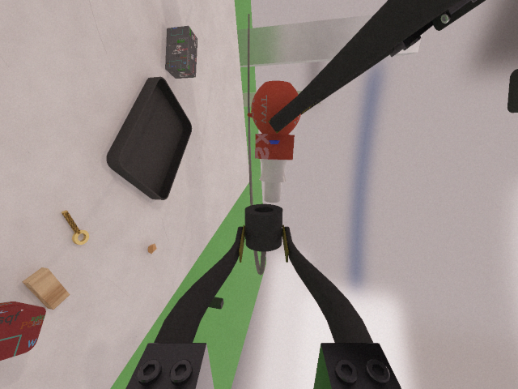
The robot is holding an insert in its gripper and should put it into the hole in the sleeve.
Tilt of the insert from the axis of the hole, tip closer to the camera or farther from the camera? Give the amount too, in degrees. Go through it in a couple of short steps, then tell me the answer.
If it were straight, the insert would be seen about 75° from end-on
It's seen about 74° from end-on
Its rear end leans 75 - 74 = 1° closer to the camera, so its tip points farther from the camera
So: Farther, 1°
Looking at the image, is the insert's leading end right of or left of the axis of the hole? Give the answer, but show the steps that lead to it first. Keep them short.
Tip at [272, 200], hole at [263, 209]
Gap along the axis ≈ 5.8 mm
Pushed straight in, it lands at [272, 209]
Its miss has a component of 8.3 px right
Scale that way ≈ 1.55 px/mm
Offset = 8.3 / 1.55 = 5.4 mm
So: Right
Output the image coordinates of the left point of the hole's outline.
[254, 209]
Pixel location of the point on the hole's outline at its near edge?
[263, 212]
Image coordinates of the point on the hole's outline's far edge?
[263, 206]
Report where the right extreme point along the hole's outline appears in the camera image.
[273, 209]
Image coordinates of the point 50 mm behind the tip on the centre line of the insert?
[275, 115]
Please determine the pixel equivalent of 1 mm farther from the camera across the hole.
0.5
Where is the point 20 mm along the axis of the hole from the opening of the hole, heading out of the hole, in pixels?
[263, 178]
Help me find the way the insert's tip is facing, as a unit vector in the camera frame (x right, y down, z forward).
[-0.03, 0.95, 0.31]
